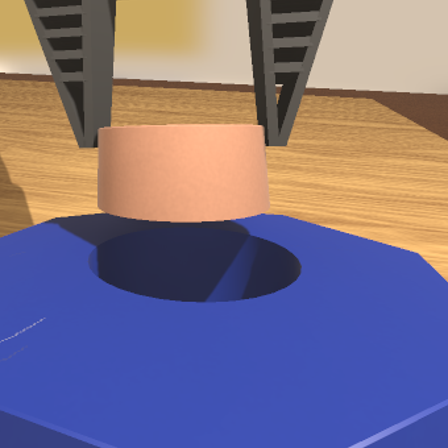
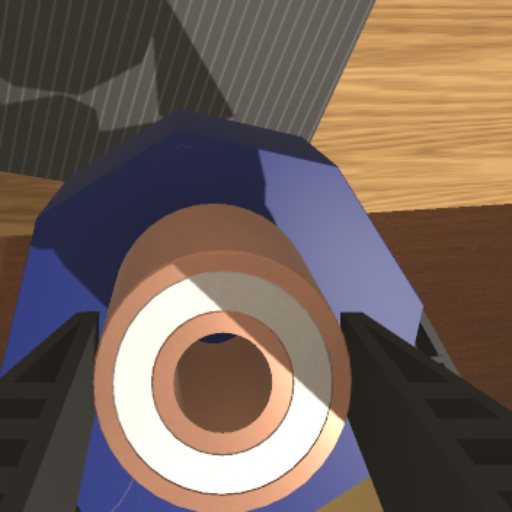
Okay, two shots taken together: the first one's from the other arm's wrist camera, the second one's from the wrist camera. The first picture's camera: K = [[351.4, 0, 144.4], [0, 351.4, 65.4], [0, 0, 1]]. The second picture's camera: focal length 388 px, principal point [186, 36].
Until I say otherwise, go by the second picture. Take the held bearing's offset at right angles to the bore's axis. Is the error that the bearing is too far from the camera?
No

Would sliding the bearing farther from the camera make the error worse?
No

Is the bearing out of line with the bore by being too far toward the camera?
Yes

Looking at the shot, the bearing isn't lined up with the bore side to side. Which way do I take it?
Right
